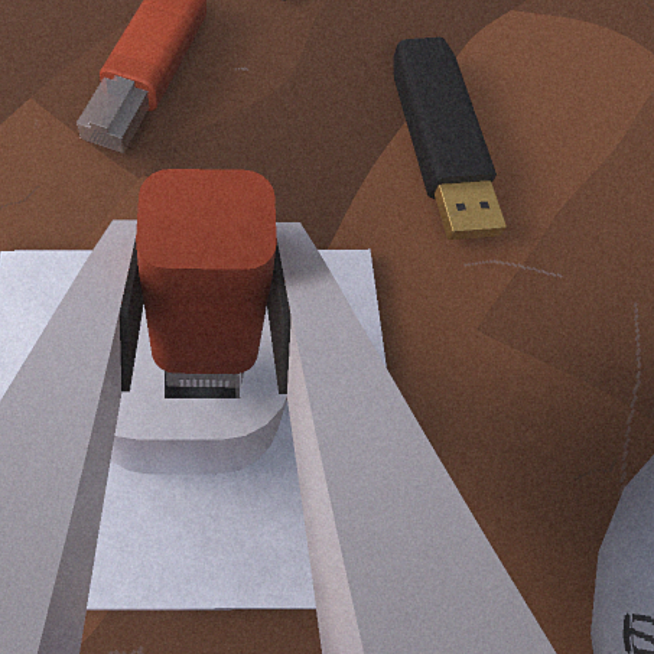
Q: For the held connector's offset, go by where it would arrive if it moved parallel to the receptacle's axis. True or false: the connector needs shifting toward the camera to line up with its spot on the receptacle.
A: False

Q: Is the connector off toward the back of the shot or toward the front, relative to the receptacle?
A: Toward the front
